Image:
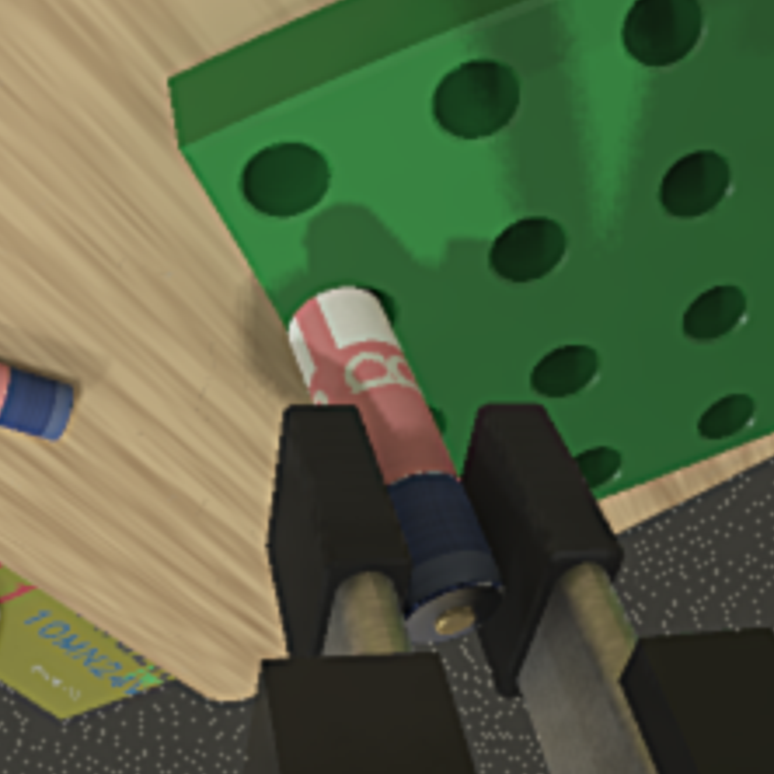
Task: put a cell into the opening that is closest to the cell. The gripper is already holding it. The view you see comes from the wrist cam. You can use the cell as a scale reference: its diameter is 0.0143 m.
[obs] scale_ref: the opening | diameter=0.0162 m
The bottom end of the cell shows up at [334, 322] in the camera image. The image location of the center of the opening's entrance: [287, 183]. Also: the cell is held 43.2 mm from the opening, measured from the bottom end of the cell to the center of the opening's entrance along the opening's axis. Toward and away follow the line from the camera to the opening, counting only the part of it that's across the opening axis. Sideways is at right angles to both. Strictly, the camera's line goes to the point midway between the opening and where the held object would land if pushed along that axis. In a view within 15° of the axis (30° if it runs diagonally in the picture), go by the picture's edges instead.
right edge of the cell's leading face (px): [379, 306]
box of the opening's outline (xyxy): [242, 145, 331, 219]
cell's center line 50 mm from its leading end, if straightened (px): [407, 605]
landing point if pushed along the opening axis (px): [287, 164]
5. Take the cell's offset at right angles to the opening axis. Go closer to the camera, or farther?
Farther.
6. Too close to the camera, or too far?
Too close.
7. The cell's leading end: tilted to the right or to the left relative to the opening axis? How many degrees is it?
left, 6°
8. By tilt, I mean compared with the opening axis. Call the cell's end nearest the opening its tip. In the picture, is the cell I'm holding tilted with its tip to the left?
Yes
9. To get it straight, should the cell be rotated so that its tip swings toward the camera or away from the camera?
Away from the camera
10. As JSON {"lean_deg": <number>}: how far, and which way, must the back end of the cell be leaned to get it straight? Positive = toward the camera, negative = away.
{"lean_deg": 6}
